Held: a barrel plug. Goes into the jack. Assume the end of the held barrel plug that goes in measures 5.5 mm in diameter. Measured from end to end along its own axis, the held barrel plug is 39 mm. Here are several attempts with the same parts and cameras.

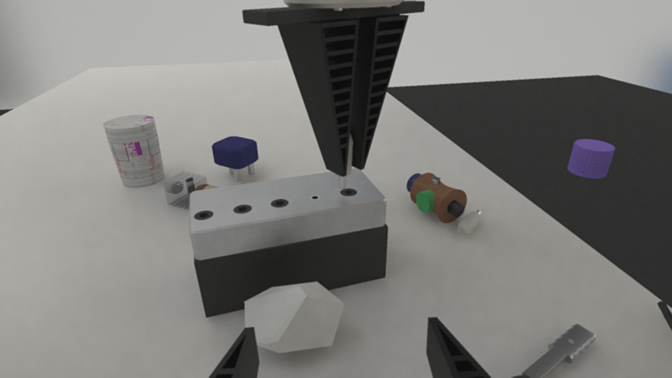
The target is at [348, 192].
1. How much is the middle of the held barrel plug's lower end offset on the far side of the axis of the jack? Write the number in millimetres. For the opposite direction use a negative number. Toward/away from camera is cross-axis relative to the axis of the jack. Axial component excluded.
-4
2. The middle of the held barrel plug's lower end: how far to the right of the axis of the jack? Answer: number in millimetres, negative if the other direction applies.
-4

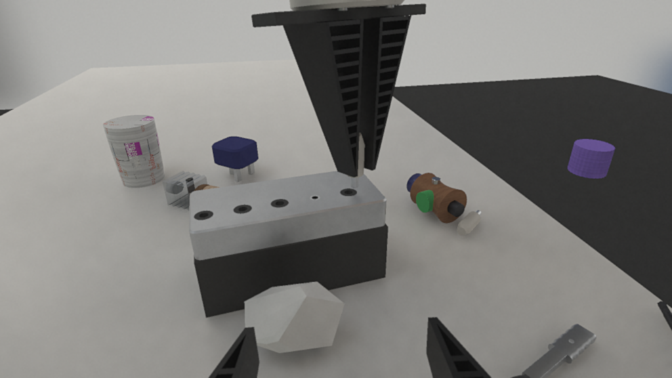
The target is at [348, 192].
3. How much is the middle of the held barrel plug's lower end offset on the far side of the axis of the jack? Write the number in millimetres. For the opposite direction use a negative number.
0
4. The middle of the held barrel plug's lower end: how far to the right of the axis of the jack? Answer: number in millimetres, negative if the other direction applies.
4

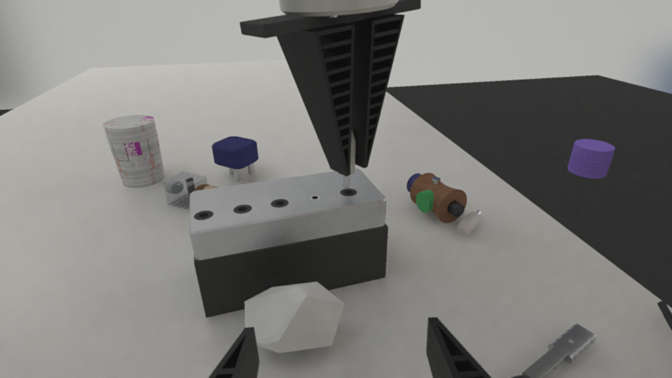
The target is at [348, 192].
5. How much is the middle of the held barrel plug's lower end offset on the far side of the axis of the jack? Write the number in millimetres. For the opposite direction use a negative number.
2
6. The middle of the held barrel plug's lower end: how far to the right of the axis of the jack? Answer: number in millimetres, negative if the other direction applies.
-2

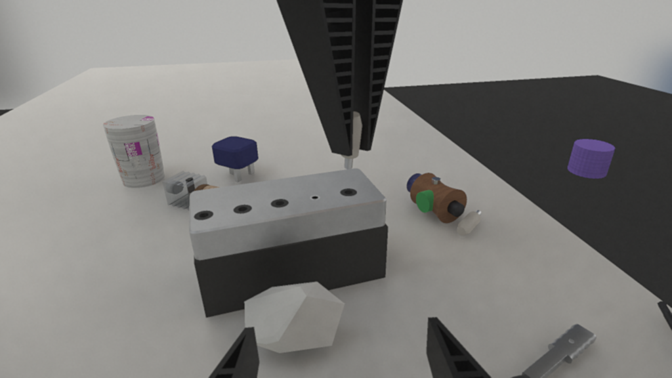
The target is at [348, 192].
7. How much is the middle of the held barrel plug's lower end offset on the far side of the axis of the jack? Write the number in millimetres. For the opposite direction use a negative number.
1
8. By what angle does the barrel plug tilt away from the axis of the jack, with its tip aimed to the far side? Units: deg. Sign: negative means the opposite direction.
11
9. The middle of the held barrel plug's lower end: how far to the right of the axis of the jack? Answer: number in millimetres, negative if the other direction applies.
0

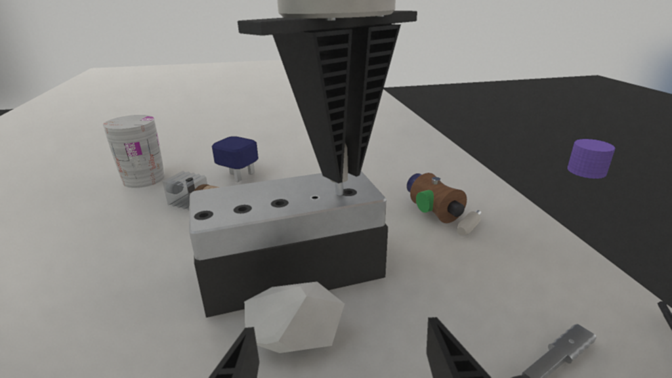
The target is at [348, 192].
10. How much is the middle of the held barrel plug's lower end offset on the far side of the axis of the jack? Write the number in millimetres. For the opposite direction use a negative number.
-4
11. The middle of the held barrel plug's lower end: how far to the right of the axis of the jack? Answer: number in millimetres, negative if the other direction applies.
-6

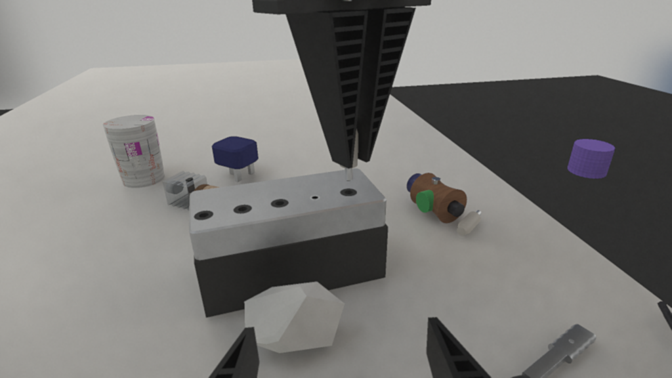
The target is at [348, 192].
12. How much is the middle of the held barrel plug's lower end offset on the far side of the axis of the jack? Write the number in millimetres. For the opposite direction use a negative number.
0
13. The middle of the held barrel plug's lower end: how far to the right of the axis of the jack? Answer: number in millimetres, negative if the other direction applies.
0

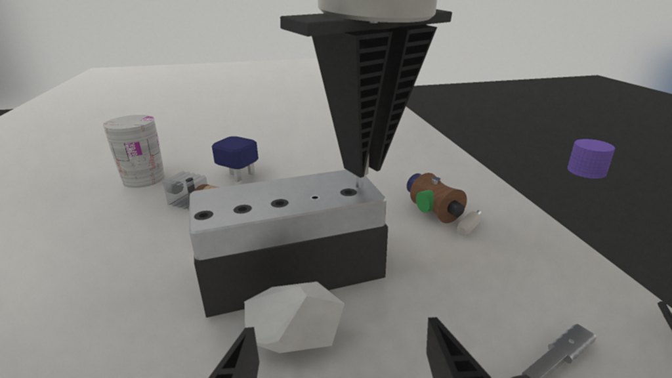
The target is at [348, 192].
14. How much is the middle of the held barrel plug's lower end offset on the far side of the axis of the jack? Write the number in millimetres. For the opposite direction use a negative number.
5
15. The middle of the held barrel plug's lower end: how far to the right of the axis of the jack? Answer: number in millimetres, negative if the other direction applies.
7
